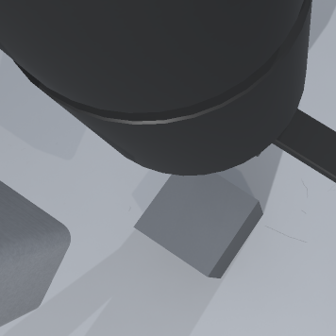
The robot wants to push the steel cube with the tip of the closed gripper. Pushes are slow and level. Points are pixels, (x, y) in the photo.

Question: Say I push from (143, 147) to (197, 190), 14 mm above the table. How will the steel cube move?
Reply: It slides, and turns clockwise by about 15° (seen from above).
